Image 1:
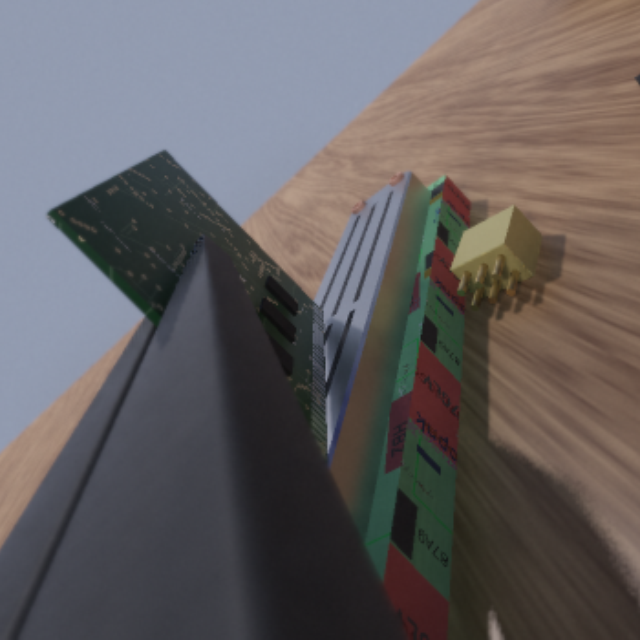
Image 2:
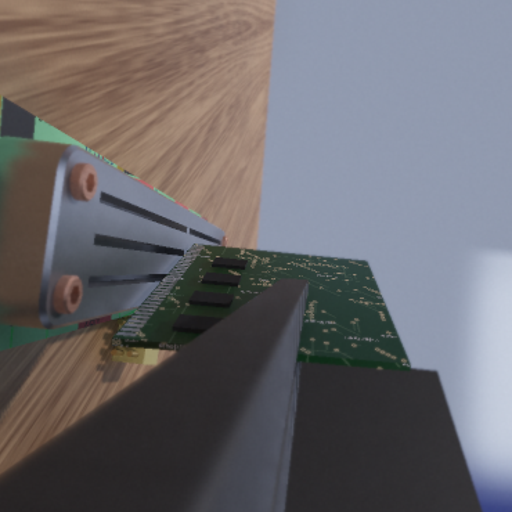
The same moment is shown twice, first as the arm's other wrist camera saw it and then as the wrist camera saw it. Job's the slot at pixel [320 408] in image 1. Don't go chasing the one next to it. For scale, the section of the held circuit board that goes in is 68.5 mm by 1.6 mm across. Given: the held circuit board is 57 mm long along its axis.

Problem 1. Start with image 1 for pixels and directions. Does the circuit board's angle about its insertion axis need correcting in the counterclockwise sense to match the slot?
No.
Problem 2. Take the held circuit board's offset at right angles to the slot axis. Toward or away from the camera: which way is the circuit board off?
Away from the camera
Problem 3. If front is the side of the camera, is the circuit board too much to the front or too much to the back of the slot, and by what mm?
Too much to the back, 5.0 mm.
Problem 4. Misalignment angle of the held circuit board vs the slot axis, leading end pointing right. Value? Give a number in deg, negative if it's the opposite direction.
1
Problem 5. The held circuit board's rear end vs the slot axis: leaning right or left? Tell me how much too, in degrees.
left, 1°
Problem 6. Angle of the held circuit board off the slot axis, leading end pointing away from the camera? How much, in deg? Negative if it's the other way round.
-1
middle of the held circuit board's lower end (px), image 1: (323,378)
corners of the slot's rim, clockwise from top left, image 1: (348,314), (355,310), (273,562), (264,566)
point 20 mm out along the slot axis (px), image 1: (248,335)
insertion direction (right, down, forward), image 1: [0.69, 0.72, 0.07]
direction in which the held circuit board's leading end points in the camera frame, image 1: [0.70, 0.71, 0.06]
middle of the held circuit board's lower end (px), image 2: (163,280)
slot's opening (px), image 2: (148,278)
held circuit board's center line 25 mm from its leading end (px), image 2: (260,290)
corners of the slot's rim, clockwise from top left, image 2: (91,276), (180,273), (179,279), (89,287)
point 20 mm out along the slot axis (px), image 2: (230,287)
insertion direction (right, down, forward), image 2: [-0.99, -0.12, -0.05]
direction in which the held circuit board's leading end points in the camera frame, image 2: [-0.99, -0.10, -0.05]
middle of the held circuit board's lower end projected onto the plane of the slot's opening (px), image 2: (155,280)
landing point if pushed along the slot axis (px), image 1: (329,384)
